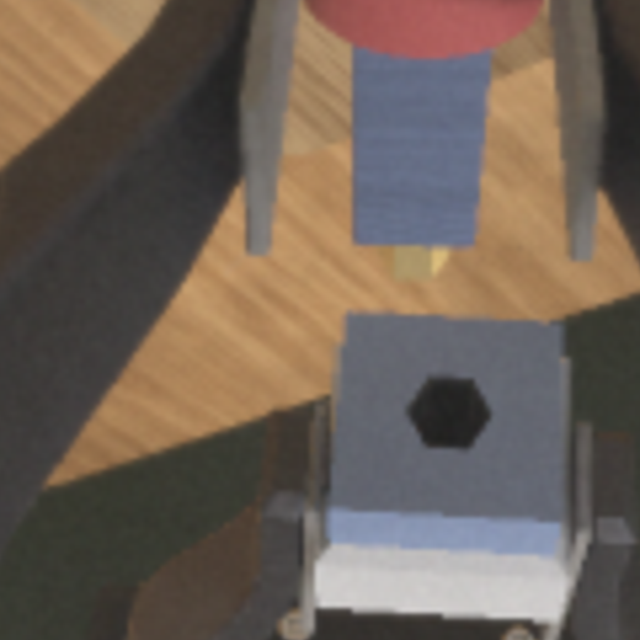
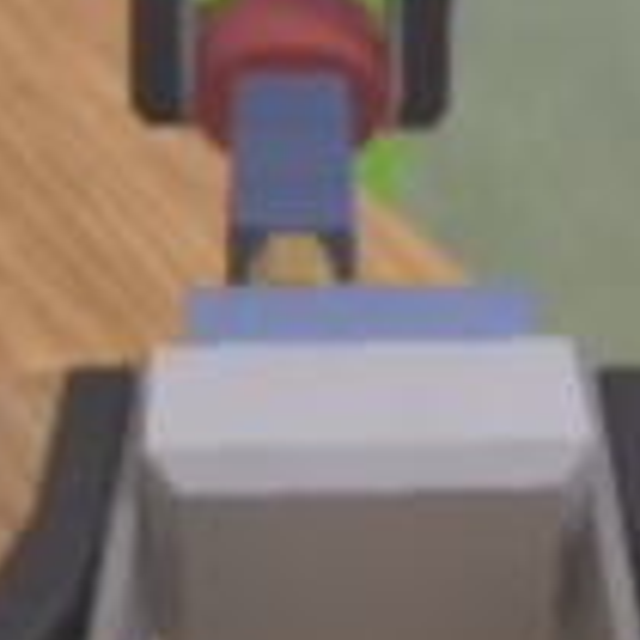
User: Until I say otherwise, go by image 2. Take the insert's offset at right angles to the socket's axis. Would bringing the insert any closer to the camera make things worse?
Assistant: No
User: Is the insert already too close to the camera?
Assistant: No
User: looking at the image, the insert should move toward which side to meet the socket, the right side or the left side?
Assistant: the right side
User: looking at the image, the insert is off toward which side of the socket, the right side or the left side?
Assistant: the left side
